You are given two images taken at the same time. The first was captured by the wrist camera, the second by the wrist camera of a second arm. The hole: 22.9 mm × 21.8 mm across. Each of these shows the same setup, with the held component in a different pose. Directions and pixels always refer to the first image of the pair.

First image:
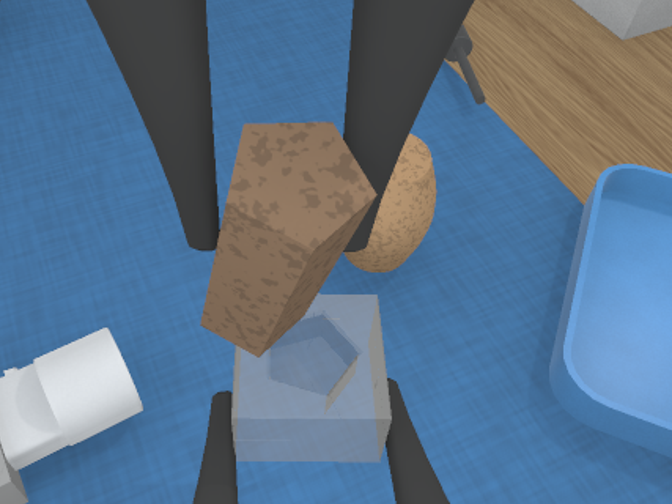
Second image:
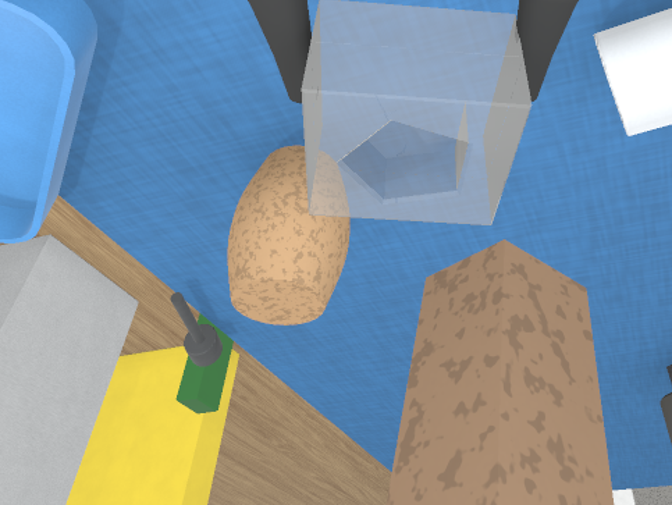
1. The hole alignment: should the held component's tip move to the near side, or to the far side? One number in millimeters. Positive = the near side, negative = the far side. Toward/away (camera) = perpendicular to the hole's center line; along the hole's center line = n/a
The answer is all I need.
-5.5
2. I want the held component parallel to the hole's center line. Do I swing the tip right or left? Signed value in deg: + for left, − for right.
-10
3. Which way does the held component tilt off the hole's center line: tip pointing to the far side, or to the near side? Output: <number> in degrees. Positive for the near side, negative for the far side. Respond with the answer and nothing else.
-15
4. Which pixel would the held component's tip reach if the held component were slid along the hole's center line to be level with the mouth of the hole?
(253, 369)

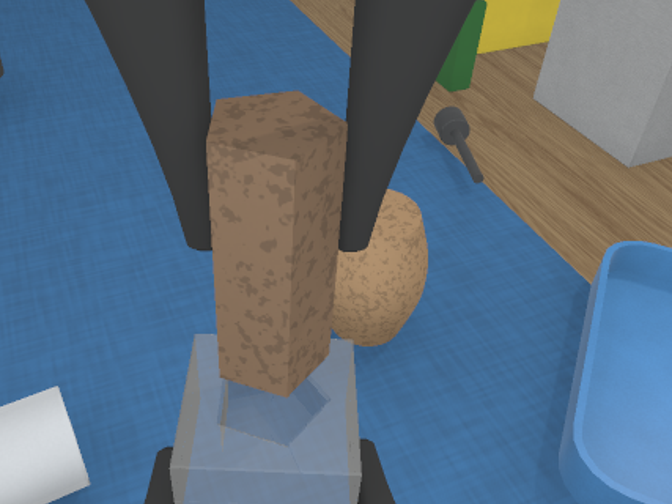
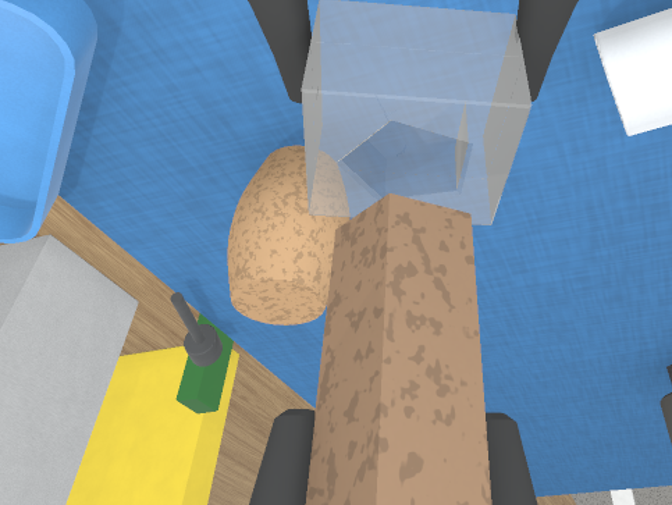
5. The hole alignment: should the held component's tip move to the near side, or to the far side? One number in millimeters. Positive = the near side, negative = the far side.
0.0
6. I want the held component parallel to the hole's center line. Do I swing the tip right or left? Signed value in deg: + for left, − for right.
0
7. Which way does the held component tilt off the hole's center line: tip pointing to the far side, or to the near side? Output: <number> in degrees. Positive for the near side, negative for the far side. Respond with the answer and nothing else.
0
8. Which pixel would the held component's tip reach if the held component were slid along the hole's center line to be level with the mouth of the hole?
(270, 396)

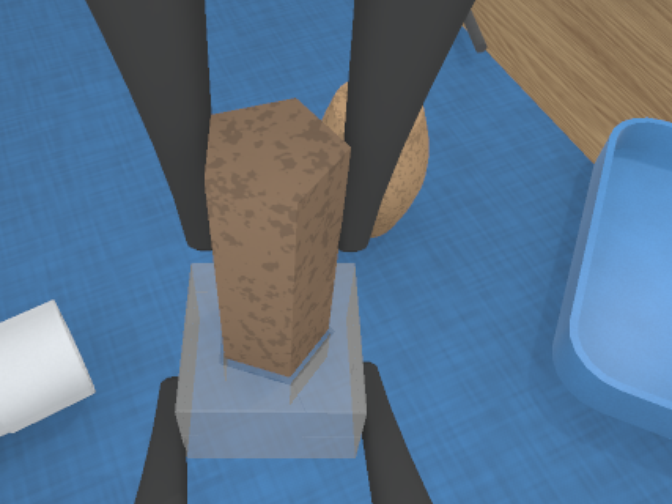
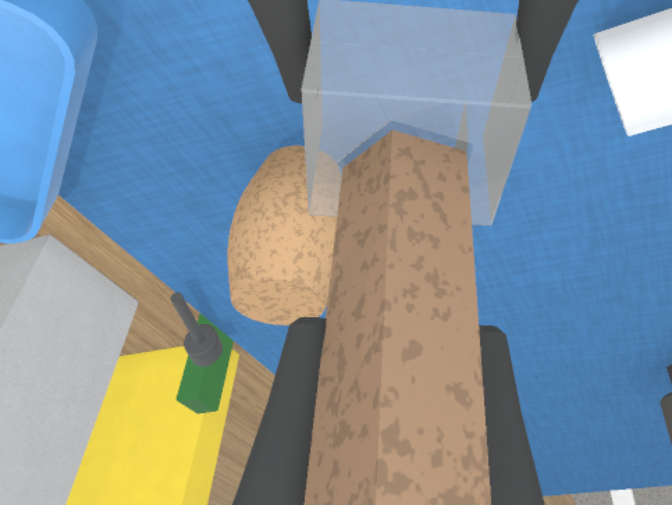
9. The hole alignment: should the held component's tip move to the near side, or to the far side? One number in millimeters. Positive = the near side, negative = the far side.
0.0
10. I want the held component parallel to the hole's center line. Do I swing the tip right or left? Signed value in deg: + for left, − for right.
0
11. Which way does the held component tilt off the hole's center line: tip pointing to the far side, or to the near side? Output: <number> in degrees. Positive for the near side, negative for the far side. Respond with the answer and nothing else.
0
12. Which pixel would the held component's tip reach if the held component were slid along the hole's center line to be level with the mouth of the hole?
(272, 331)

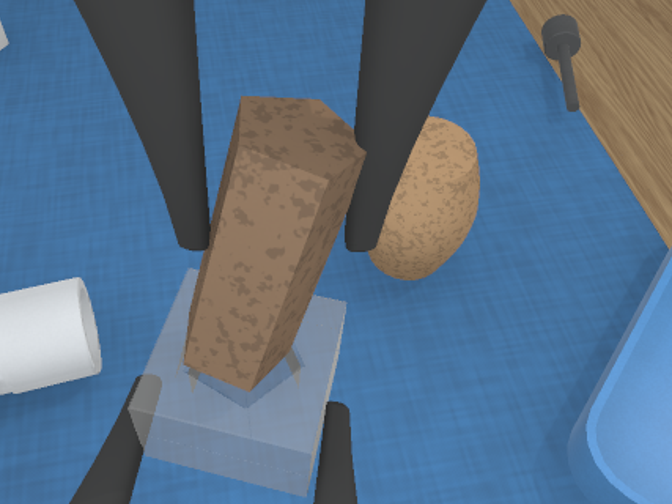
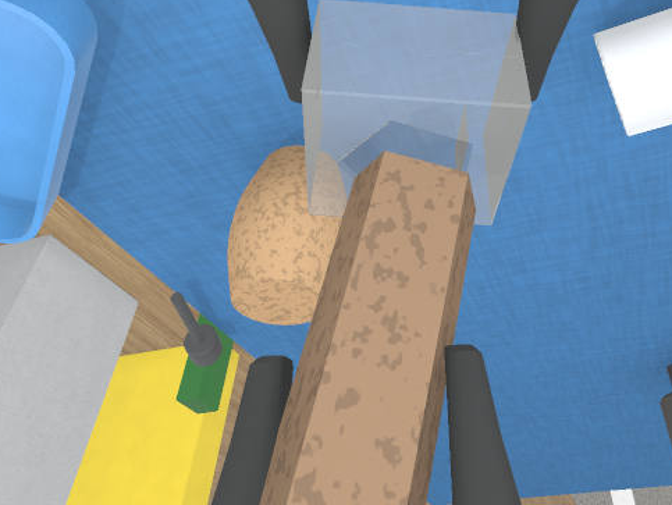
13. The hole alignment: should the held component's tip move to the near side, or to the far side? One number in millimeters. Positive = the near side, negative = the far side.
-1.1
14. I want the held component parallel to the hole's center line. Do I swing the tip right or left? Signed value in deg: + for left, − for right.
-14
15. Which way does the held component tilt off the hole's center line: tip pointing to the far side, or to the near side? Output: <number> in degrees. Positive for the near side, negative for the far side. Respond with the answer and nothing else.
7
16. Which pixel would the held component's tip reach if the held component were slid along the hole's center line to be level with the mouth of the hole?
(234, 356)
